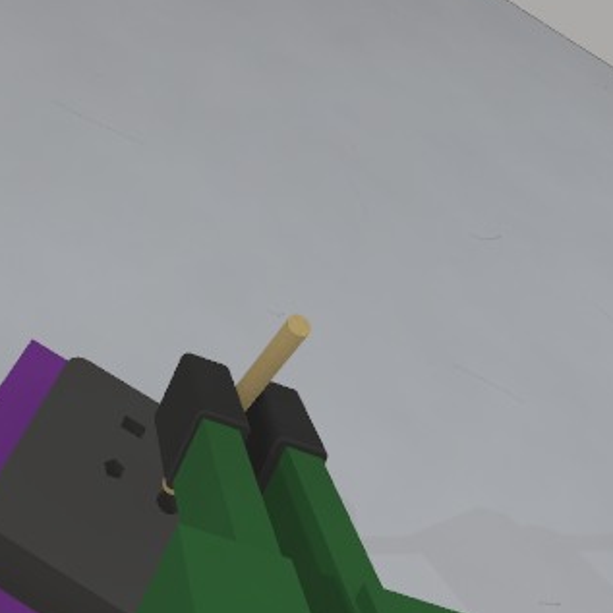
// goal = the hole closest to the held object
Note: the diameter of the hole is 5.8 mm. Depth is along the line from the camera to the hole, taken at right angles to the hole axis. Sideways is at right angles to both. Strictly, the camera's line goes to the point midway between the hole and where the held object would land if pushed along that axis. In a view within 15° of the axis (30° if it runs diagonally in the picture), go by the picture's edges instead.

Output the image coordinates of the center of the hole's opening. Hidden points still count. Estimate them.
[168, 502]
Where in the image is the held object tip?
[171, 484]
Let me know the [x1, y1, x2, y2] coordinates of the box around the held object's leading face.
[162, 475, 180, 494]
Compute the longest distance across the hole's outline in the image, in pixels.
27
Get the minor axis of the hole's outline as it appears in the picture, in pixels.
20
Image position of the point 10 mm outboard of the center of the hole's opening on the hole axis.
[186, 478]
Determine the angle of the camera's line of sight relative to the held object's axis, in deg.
30
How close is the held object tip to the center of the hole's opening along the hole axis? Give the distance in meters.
0.0021 m
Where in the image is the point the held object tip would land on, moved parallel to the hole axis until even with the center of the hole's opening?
[168, 489]
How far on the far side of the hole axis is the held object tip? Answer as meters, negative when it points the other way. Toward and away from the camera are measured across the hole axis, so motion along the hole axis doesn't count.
0.0026
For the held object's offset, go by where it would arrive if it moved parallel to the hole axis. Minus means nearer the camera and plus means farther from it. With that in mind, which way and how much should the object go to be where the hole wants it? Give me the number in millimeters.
-2.6 mm
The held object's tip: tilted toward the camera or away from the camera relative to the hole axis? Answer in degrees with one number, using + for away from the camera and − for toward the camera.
11
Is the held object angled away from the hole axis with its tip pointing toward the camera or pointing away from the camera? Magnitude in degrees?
11° away
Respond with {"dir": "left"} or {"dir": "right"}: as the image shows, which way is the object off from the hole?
{"dir": "left"}
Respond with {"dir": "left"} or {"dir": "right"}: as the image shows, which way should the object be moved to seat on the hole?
{"dir": "right"}
